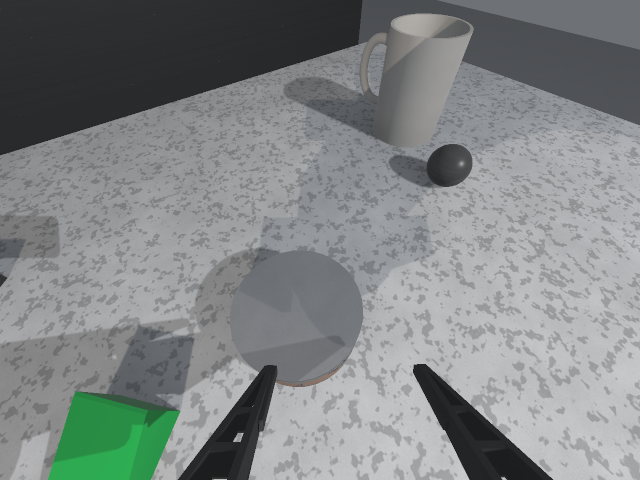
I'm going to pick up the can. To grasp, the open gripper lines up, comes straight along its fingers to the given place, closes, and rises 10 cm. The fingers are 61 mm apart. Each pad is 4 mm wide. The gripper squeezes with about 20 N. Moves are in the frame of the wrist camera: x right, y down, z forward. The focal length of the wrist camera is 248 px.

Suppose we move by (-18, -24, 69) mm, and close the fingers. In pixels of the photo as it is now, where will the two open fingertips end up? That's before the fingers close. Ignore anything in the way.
(269, 287) and (352, 286)

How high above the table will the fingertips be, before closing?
22 mm

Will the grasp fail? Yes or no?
Yes

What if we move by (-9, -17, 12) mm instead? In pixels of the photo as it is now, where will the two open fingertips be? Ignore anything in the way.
(263, 321) and (385, 320)

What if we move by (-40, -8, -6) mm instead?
(180, 357) and (324, 356)

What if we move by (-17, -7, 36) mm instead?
(259, 325) and (361, 324)

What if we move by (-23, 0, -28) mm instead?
(193, 413) and (374, 411)

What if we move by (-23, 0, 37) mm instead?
(250, 337) and (352, 336)

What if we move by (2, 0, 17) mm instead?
(286, 352) and (404, 350)

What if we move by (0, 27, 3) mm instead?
(278, 424) and (410, 423)

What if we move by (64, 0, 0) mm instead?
(419, 369) and (555, 368)
